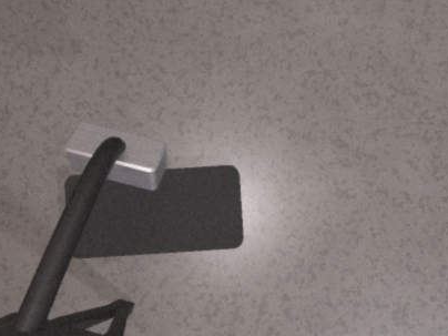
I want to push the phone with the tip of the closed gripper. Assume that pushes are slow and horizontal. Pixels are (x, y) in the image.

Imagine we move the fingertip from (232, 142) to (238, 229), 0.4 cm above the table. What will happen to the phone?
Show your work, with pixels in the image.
In the image, it goes mostly down.
The center of mass is at (155, 211).
The push's line passes right of the center of mass.
Pushing down, right of the center of mass, turns it clockwise.
Answer: It slides, and turns clockwise by about 30° (seen from above).
